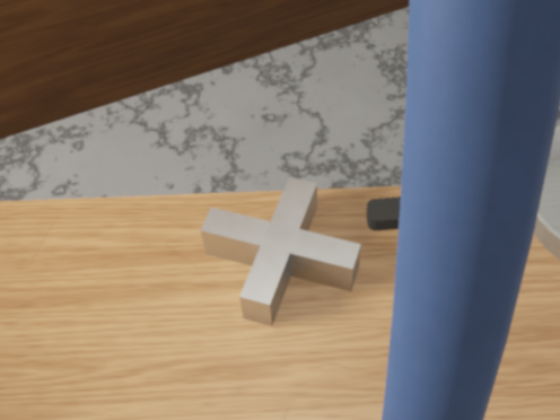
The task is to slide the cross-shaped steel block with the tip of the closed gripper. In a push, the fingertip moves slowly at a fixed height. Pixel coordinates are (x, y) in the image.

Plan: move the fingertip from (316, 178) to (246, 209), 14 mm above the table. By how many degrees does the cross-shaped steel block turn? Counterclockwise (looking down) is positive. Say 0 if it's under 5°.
28
